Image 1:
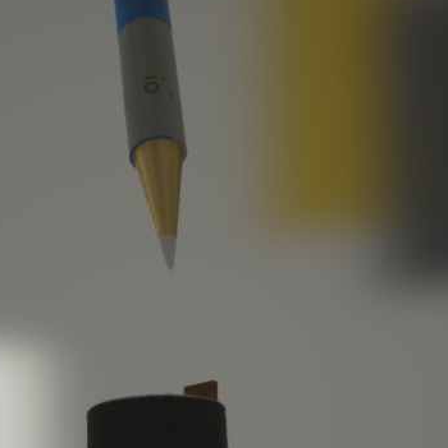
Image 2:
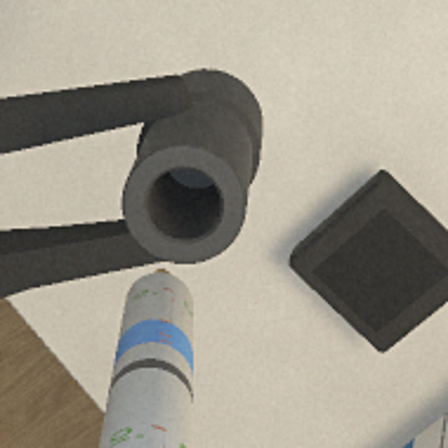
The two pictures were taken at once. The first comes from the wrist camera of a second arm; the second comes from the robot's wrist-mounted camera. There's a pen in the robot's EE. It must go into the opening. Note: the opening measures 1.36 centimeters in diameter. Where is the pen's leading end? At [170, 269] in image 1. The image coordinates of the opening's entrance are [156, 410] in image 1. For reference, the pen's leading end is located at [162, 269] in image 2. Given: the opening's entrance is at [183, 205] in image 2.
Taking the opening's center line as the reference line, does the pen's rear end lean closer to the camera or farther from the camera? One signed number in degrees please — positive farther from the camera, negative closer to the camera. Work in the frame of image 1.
6
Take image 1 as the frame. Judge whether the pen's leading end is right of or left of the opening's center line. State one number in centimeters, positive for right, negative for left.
0.35
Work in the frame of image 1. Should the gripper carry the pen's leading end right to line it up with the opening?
no
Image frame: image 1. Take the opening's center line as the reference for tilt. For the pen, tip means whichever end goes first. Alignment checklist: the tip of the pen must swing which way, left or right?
left
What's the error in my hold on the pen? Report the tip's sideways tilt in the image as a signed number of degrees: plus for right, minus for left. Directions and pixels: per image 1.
3°
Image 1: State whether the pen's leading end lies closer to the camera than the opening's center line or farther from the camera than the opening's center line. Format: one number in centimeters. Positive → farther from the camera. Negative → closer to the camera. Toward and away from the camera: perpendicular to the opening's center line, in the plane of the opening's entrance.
-0.31
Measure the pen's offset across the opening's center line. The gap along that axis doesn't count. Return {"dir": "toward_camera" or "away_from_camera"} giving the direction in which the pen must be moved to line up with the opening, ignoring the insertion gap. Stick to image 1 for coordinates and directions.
{"dir": "away_from_camera"}
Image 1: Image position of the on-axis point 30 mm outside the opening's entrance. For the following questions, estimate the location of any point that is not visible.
[149, 243]
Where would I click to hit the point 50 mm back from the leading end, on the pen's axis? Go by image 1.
[144, 35]
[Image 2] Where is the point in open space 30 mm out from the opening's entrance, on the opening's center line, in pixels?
[169, 256]
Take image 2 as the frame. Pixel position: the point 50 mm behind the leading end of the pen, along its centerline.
[154, 359]
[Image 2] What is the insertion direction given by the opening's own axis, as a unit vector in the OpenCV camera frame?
[0.13, -0.35, 0.93]
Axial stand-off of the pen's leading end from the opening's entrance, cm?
2.37 cm
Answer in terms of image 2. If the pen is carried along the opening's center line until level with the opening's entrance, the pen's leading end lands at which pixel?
[174, 228]
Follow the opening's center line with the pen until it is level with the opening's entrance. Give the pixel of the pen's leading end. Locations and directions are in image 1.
[177, 405]
